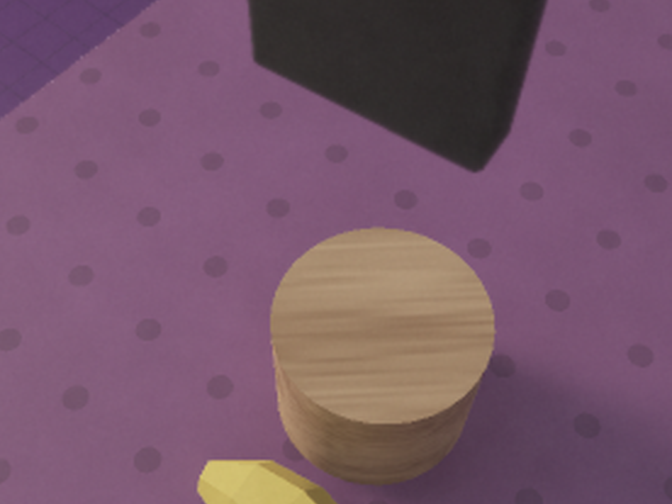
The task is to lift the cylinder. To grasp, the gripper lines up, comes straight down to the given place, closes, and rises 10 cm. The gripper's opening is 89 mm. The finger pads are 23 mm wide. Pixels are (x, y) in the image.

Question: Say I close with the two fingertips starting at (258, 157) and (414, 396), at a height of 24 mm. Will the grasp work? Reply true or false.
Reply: false
